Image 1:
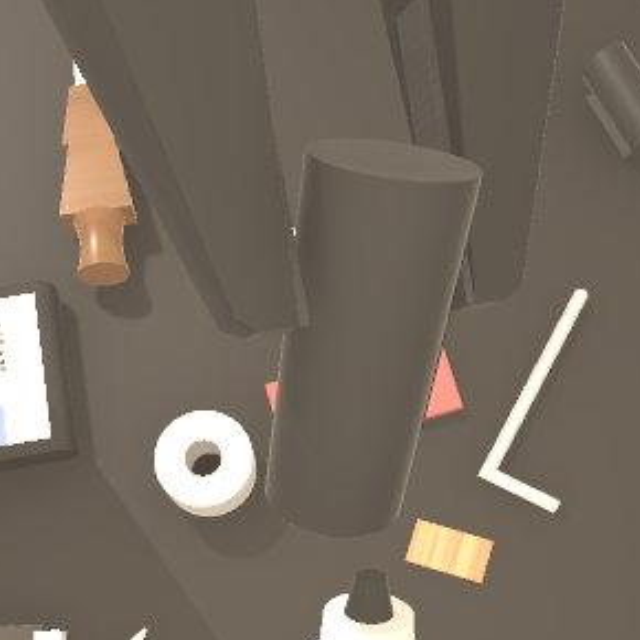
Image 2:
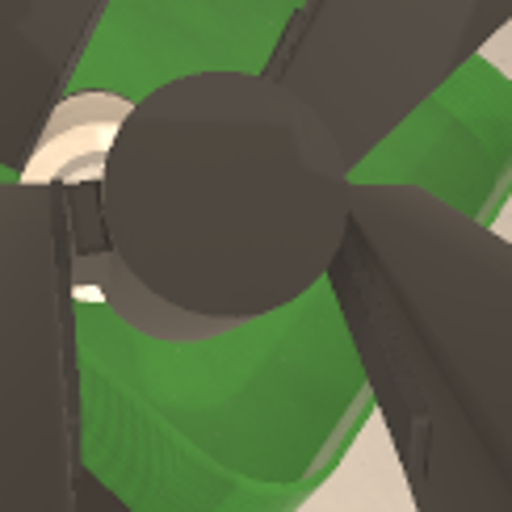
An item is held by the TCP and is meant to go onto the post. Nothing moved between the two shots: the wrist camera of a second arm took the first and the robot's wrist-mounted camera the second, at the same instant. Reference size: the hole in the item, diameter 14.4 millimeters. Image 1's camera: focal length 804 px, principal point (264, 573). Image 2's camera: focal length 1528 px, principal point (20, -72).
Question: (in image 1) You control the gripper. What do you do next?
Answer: Swing the item's tail end 7 deg left and 13 deg away from the camera, pivoting on its leading end. Move the item 5.4 mm right and 3.8 mm away from the camera. Then push it straight on.
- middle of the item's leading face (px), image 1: (332, 498)
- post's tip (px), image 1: (371, 575)
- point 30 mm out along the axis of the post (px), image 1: (385, 342)
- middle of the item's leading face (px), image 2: (180, 248)
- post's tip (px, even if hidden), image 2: (105, 231)
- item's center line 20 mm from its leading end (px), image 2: (200, 222)
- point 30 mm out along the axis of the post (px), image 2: (113, 284)
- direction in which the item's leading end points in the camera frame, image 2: [0.02, 0.30, 0.95]
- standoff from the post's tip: 11.9 mm
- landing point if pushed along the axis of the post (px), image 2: (172, 230)
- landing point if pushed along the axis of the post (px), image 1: (329, 585)

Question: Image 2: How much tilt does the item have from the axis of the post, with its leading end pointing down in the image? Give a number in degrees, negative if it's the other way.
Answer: 14
